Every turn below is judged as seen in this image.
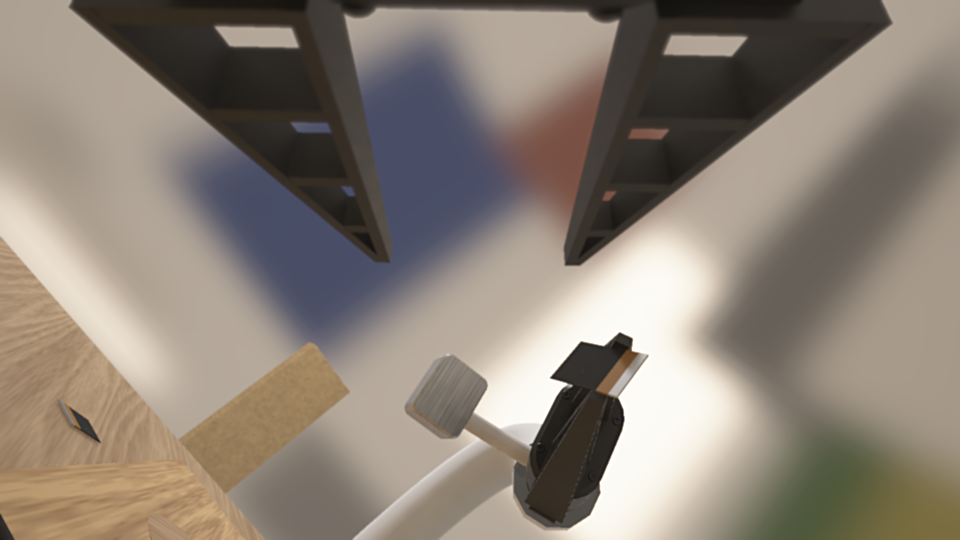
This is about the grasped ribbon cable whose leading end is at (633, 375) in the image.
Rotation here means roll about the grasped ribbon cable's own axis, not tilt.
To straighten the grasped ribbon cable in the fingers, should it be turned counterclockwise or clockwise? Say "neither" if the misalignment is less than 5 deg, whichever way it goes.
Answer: counterclockwise
